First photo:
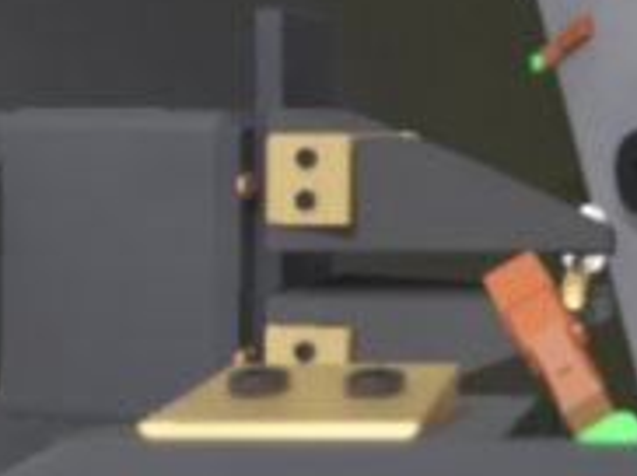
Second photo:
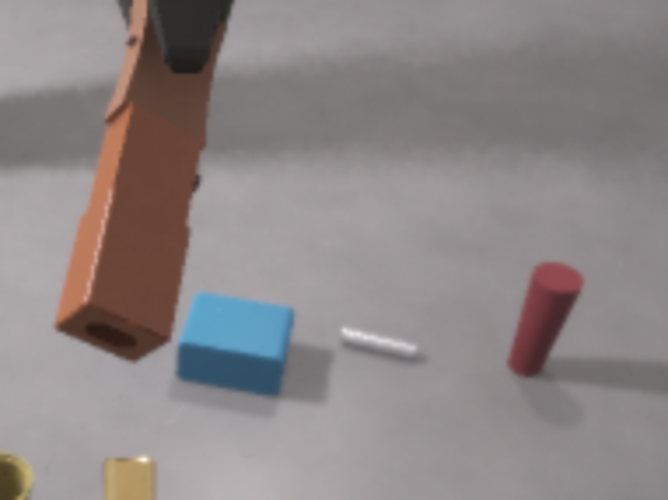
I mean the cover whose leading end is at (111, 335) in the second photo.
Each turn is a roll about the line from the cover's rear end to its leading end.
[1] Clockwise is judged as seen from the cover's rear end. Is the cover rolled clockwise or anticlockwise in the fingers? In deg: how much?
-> Anticlockwise, 27 deg
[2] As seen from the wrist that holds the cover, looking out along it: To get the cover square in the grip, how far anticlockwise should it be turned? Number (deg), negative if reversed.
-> -27
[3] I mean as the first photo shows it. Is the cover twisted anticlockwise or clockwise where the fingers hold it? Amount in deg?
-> Anticlockwise, 27 deg
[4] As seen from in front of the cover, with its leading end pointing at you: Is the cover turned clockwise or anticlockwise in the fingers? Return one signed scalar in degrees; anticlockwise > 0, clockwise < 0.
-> -27
